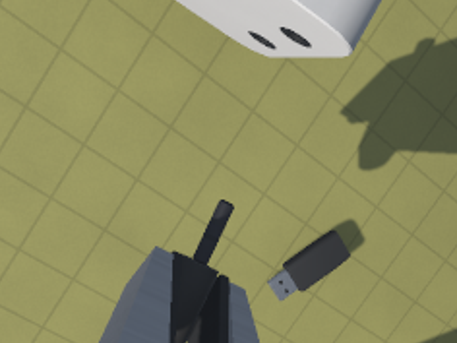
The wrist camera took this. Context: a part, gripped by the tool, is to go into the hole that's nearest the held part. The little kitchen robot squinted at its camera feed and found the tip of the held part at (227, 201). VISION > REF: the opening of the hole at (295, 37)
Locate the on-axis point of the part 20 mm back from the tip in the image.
(187, 288)
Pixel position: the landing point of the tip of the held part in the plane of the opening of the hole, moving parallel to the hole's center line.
(314, 44)
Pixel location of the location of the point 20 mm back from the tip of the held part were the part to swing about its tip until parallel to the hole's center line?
(182, 284)
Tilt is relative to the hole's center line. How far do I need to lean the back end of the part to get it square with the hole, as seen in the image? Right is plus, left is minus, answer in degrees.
-4°
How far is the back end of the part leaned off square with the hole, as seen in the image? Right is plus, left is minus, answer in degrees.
4°
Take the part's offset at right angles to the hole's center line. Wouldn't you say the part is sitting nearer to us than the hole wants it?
Yes
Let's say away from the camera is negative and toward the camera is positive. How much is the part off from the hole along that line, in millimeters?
+2.9 mm
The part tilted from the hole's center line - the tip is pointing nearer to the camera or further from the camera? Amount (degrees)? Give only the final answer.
Further, 5°
